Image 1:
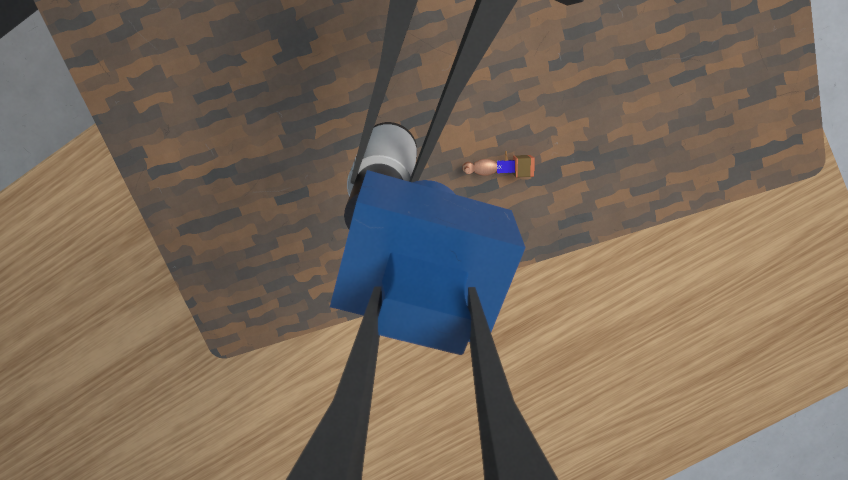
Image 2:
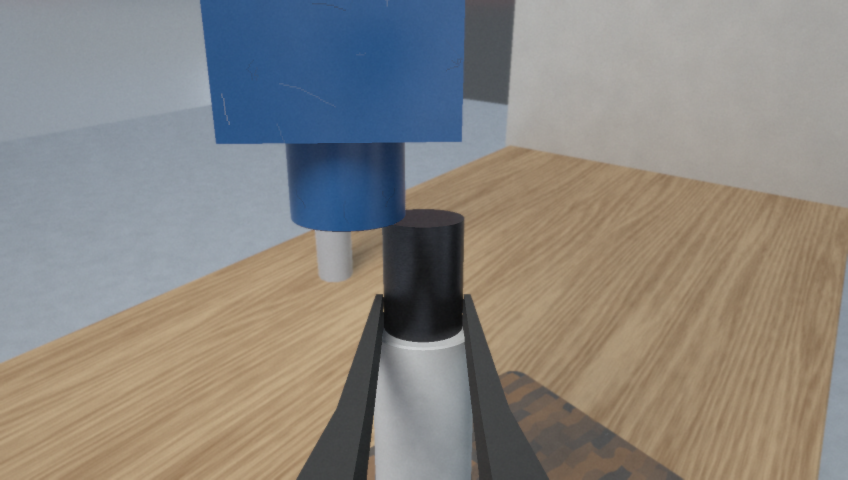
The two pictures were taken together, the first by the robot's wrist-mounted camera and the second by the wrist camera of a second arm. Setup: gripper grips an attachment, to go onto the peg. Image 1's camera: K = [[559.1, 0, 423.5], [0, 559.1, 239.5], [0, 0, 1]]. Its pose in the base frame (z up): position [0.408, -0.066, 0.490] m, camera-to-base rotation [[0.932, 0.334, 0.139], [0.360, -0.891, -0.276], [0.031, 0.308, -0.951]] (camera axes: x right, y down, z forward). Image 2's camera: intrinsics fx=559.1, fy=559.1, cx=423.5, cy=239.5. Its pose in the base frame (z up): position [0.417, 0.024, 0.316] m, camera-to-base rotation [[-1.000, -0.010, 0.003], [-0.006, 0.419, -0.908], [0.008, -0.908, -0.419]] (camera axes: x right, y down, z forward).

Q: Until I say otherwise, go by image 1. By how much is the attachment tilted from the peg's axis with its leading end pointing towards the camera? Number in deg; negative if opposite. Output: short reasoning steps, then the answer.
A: If it were straight, the attachment would be seen about 25° from end-on
It's seen about 22° from end-on
Its tail end leans 25 - 22 = 3° nearer to the camera, so its leading end points further from the camera
=> -3

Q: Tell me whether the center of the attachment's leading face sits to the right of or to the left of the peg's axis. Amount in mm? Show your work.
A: Leading end at (425, 215), peg at (372, 217)
Gap along the axis ≈ 3.0 mm
Pushed straight on, it lands at (425, 212)
Its miss has a component of 52.0 px to the right
Scale that way ≈ 2.26 px/mm
Offset = 52.0 / 2.26 = 23.0 mm
=> 23.0 mm right

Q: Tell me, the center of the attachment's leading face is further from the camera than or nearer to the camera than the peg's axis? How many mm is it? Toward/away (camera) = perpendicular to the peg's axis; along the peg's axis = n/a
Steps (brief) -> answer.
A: Image 1: leading end at (425, 215), peg at (372, 217)
Image 2: leading end at (348, 215), peg at (423, 217)
Let g be the gap along the axis, d the offset away from image 1's camera, and s the offset to the right in image 1
s ≈ 23.0 mm
In image 1 it looks -6.4 mm out along the axis: 0.43 g + 0.9 d - 0.1 s = -6.4
In image 2 it looks 0.5 mm out along the axis: 0.97 g + 0.22 d - 0.05 s = 0.5
Solving: g = 3.1 mm, d = -6.0 mm
=> 6.0 mm nearer
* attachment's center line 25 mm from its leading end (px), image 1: (425, 238)
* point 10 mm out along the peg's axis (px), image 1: (370, 226)
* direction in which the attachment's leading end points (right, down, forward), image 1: [0.01, -0.41, 0.91]
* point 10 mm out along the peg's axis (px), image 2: (423, 185)
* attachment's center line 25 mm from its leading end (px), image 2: (345, 126)
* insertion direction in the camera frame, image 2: [0.00, 0.97, 0.26]
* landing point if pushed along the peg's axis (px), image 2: (349, 225)

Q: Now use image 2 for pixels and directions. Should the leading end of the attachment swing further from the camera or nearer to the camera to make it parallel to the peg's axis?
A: nearer

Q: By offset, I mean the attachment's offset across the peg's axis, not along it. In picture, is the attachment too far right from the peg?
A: No

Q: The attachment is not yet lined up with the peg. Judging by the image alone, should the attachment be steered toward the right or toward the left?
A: Toward the right
